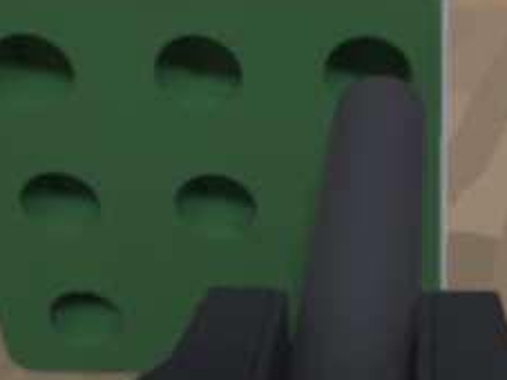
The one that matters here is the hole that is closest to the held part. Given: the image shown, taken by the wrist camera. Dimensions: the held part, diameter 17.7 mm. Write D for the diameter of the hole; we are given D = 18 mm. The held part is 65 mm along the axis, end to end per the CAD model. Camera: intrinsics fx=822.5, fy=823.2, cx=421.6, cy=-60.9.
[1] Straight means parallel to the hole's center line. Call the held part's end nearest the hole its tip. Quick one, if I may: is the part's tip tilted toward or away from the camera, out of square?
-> Toward
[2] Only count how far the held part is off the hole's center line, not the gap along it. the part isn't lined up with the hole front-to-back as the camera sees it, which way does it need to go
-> forward, toward the camera
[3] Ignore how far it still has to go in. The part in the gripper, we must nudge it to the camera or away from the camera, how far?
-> To the camera, 2.5 mm.
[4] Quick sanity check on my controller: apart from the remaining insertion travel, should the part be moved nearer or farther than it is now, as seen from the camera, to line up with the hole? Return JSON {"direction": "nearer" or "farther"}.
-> {"direction": "nearer"}
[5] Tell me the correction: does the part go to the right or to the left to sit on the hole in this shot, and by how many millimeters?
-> To the left, 3.5 millimeters
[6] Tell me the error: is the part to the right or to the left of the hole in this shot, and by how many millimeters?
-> To the right, 3.5 millimeters
